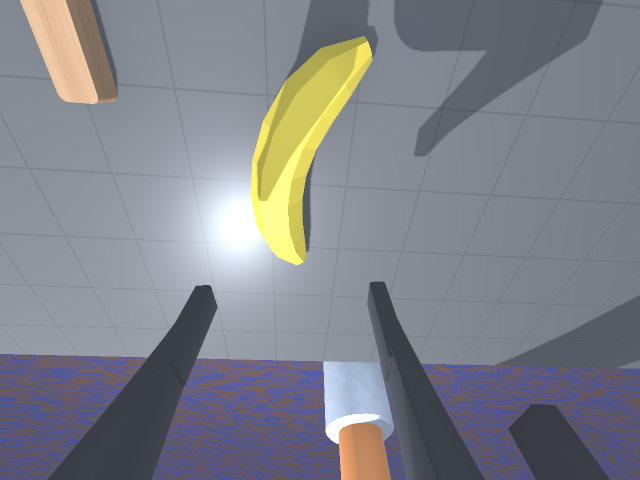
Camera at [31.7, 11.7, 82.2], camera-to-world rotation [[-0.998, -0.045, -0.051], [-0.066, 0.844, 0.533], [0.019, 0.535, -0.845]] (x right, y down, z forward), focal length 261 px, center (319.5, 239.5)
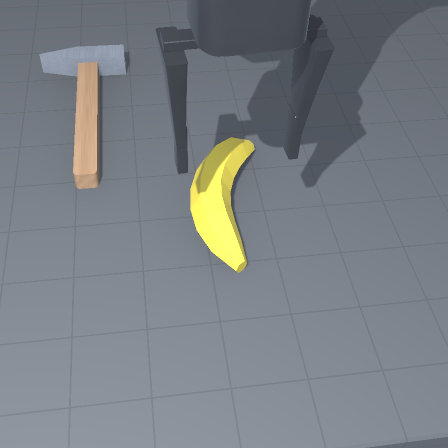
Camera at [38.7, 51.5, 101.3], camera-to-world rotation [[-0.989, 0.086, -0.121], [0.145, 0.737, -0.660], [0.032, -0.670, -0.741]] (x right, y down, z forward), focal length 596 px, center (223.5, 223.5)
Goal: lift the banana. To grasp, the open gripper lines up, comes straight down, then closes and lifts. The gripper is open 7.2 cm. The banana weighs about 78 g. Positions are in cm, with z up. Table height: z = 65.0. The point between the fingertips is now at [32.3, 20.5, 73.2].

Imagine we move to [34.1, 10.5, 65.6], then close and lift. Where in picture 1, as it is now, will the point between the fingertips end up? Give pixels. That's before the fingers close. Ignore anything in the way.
[268, 43]

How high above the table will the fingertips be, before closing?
0.6 cm

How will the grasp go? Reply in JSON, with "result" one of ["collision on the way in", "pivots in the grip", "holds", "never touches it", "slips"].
{"result": "collision on the way in"}

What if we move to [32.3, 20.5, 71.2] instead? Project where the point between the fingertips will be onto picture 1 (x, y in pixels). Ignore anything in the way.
[294, 268]

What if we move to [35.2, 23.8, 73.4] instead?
[236, 343]
